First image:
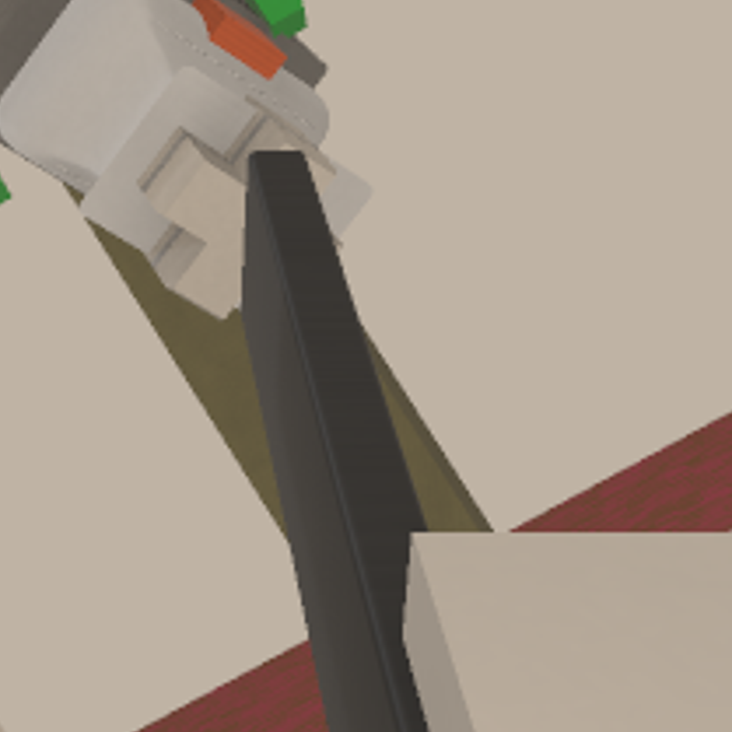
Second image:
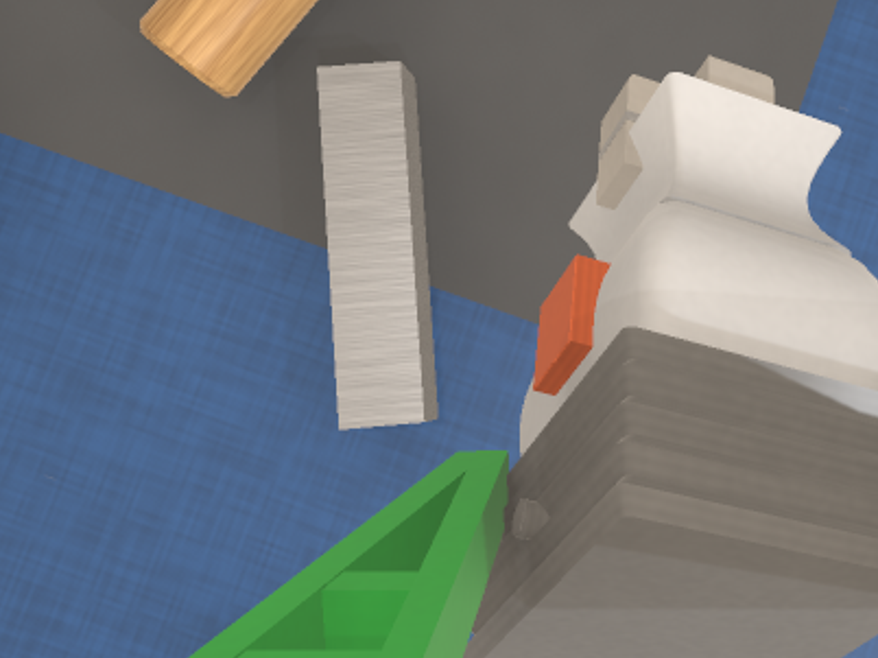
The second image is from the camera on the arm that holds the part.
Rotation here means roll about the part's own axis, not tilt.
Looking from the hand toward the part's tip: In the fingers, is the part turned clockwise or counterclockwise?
clockwise
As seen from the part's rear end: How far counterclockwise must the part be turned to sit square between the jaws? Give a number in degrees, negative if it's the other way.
26
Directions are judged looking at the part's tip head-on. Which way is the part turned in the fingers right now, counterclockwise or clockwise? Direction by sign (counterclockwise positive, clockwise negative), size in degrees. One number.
26
